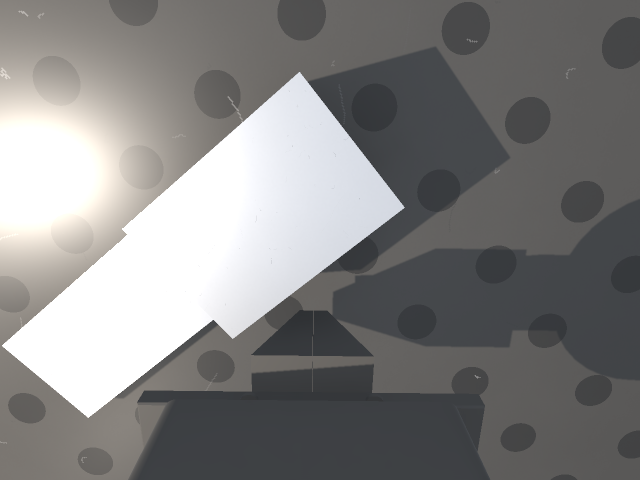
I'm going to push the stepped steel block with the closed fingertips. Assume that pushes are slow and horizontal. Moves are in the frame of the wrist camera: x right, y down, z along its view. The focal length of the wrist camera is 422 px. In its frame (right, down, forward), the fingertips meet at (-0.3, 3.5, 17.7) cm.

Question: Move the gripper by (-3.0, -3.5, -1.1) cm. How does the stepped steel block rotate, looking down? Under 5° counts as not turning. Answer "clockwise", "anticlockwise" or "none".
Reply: none
